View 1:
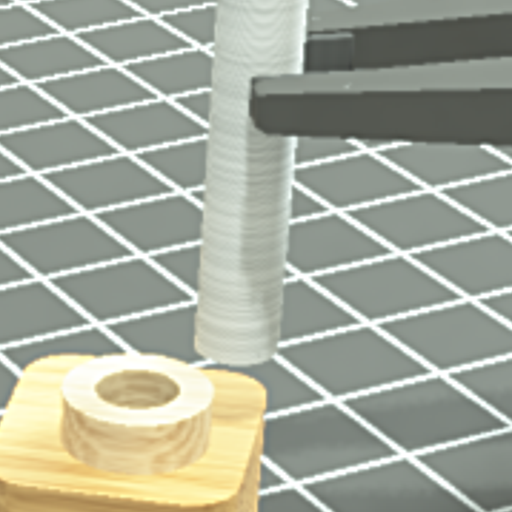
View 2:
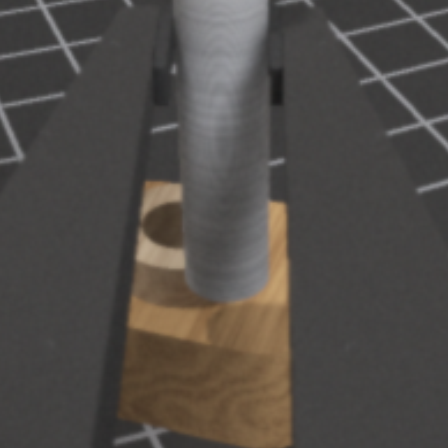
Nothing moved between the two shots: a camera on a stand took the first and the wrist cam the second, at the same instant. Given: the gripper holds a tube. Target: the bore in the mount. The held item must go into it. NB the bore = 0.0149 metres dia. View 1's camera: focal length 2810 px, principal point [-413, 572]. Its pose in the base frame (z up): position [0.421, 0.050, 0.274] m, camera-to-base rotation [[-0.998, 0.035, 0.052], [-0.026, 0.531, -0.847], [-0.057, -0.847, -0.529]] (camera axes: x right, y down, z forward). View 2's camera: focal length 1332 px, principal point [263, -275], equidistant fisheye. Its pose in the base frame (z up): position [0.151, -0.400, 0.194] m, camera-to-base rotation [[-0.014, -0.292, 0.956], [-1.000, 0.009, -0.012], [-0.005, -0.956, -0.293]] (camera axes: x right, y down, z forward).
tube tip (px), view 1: [236, 346]
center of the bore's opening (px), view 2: [181, 224]
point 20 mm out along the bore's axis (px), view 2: [177, 138]
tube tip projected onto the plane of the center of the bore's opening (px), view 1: [235, 361]
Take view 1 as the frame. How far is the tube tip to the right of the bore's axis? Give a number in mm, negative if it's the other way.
+16.6
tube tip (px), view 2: [227, 275]
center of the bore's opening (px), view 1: [137, 389]
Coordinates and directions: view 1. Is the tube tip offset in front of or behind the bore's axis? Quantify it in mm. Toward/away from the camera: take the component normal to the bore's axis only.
behind, 12.0 mm
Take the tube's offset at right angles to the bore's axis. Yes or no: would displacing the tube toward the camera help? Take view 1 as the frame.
Yes
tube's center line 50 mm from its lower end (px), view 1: [255, 82]
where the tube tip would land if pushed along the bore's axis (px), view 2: [227, 288]
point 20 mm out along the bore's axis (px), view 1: [142, 286]
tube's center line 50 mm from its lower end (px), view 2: [221, 32]
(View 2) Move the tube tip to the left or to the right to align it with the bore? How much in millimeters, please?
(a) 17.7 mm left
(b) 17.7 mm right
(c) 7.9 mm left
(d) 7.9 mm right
c
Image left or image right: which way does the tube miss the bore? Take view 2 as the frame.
Image right
